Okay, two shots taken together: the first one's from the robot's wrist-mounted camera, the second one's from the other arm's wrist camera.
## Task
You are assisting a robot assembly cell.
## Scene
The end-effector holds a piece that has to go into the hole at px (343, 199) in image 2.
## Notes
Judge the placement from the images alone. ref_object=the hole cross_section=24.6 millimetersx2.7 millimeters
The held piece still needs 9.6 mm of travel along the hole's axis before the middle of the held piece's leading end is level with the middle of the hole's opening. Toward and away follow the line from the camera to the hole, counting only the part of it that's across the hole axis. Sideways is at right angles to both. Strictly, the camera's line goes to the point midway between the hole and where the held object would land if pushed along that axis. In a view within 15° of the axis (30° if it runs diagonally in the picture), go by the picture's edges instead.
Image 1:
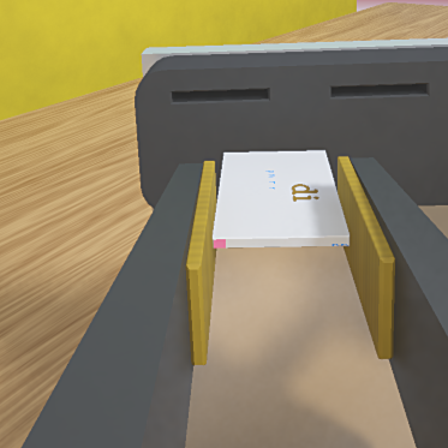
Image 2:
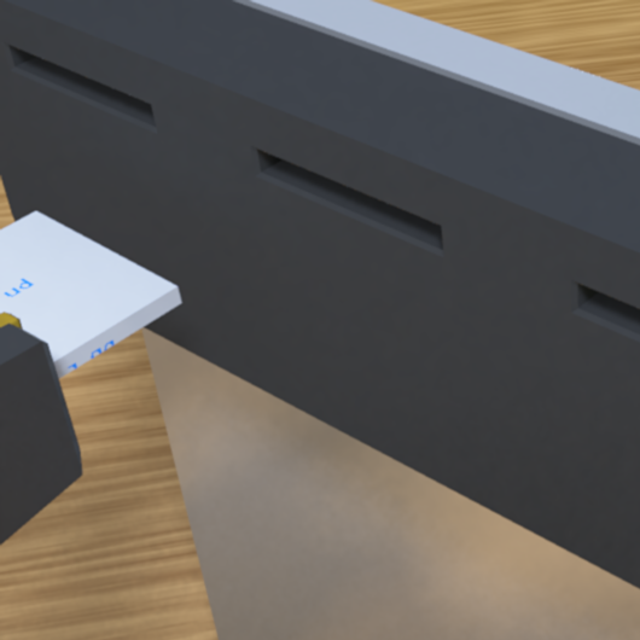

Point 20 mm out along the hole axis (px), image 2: (187, 293)
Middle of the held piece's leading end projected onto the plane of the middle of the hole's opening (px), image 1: (272, 138)
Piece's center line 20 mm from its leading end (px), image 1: (278, 203)
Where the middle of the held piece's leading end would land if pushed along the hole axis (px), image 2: (176, 216)
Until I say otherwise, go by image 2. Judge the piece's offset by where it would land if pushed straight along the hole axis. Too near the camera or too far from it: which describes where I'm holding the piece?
Too far from it.
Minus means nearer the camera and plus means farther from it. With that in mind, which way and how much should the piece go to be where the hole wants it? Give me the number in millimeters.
-29.1 mm
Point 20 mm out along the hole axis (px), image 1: (404, 120)
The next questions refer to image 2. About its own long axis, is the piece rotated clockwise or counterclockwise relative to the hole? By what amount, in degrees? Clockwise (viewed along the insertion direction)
0.0 deg
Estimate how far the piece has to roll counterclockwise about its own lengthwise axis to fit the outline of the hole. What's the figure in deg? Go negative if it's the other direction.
0.0
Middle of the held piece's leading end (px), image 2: (107, 254)
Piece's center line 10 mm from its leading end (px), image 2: (30, 299)
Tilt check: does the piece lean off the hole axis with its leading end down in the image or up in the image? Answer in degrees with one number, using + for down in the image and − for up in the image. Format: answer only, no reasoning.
-0.7
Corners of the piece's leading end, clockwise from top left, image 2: (37, 210), (178, 285), (183, 302), (42, 226)
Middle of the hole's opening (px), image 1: (379, 91)
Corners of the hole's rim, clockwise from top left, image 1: (331, 87), (427, 84), (427, 94), (331, 97)
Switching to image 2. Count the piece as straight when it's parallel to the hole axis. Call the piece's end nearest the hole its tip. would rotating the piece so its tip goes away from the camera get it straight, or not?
yes
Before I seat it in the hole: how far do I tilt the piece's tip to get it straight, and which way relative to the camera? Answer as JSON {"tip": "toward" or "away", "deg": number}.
{"tip": "away", "deg": 2.4}
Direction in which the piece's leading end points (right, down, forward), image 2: [0.62, -0.54, 0.57]
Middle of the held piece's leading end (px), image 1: (274, 155)
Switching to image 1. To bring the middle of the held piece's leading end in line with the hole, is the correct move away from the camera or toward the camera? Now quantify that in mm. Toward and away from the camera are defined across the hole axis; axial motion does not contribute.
Toward, 0.5 mm
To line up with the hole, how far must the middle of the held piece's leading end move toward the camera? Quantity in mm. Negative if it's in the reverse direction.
0.5
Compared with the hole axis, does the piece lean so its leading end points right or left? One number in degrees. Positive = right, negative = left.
2.1
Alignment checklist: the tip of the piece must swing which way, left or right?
left
